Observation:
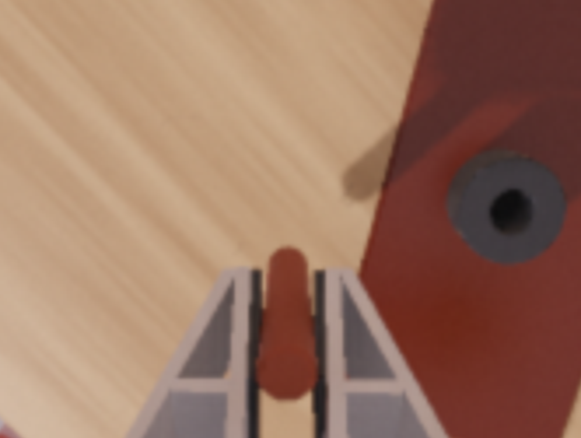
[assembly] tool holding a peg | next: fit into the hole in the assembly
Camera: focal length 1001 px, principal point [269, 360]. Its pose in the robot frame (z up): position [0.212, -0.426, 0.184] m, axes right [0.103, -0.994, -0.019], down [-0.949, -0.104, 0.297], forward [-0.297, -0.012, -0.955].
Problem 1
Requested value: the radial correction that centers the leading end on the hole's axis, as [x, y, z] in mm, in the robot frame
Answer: [14.4, -40.1, 0.0]
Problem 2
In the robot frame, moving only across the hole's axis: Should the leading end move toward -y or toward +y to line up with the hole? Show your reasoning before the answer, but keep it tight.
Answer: Move to the right ≈ 41.4 mm, along [0.10, -0.99, 0.00]
Move toward the bottom of the picture ≈ -10.1 mm, along [-0.99, -0.10, 0.00]
y: 41.4 × -0.99 + -10.1 × -0.1 = -40.0 mm
=> -y
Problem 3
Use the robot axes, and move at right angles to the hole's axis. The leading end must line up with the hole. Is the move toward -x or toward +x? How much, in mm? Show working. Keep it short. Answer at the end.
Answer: Move to the right ≈ 41.4 mm, along [0.10, -0.99, 0.00]
Move toward the bottom of the picture ≈ -10.1 mm, along [-0.99, -0.10, 0.00]
x: 41.4 × 0.1 + -10.1 × -0.99 = 14.1 mm
=> +x, 14.1 mm
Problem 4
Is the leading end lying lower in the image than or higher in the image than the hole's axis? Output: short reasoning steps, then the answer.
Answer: Leading end at [287, 265], hole at [512, 211]
Gap along the axis ≈ 0.2 mm
Pushed straight in, it lands at [287, 264]
Its miss has a component of 54.1 px toward the bottom of the picture
Scale that way ≈ 5.34 px/mm
Offset = 54.1 / 5.34 = 10.1 mm
=> Lower
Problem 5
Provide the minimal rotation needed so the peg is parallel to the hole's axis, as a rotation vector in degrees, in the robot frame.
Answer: [0, 0, 0]
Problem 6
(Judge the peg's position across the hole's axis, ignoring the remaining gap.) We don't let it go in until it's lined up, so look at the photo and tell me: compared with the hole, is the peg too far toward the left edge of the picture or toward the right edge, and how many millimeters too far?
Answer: Toward the left edge, 41.4 mm
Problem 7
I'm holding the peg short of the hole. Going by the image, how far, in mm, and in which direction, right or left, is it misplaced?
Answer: 41.4 mm, left
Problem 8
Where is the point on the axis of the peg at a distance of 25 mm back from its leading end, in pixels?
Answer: [287, 296]
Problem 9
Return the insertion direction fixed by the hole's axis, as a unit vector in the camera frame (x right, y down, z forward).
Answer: [0.02, -0.30, 0.95]
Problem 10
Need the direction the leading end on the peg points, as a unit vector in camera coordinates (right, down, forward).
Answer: [0.02, -0.30, 0.95]
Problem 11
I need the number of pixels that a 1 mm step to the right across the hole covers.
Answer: 5.5
